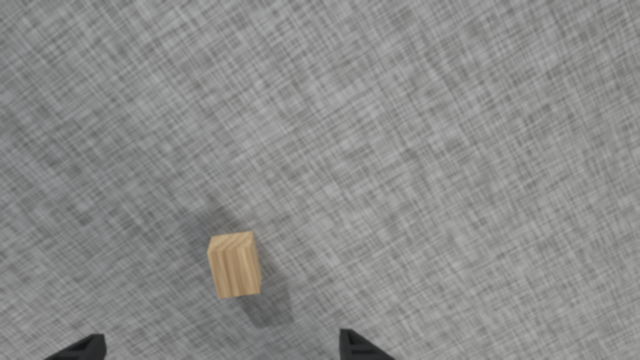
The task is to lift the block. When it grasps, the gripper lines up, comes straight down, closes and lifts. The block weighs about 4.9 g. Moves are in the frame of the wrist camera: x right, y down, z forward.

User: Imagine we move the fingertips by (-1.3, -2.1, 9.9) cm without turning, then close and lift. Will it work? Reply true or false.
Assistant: false

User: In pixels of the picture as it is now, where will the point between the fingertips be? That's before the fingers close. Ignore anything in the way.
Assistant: (235, 231)

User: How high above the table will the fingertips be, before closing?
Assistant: 0.8 cm

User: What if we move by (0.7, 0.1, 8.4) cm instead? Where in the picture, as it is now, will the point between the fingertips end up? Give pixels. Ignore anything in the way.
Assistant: (274, 282)

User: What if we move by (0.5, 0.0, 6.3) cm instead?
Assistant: (264, 291)

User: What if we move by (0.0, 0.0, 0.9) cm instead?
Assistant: (229, 330)
